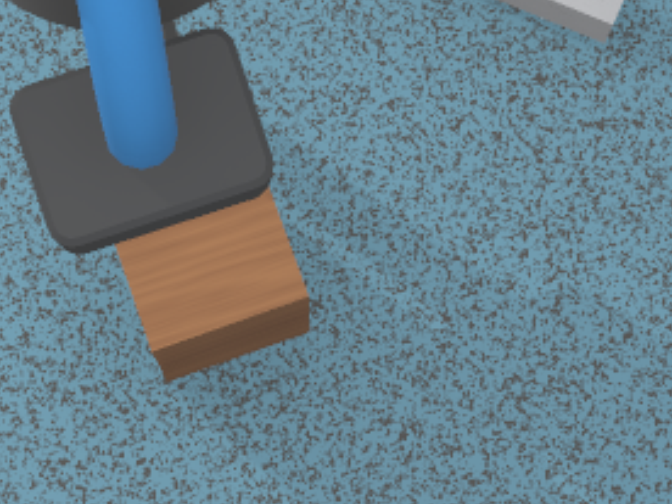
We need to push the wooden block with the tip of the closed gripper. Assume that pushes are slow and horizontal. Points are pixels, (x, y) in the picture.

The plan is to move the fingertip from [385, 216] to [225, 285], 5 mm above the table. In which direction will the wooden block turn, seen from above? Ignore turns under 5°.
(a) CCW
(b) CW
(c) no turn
c
